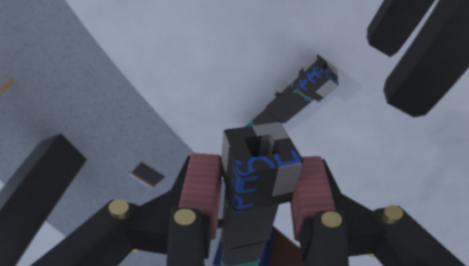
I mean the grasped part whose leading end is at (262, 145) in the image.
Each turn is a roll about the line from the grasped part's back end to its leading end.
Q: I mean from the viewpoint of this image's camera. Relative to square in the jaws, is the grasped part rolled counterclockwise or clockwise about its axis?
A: Counterclockwise
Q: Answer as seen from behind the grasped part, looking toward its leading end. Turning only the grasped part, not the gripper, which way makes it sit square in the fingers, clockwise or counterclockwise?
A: Counterclockwise
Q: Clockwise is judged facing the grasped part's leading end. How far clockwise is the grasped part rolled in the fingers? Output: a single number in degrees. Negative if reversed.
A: -18
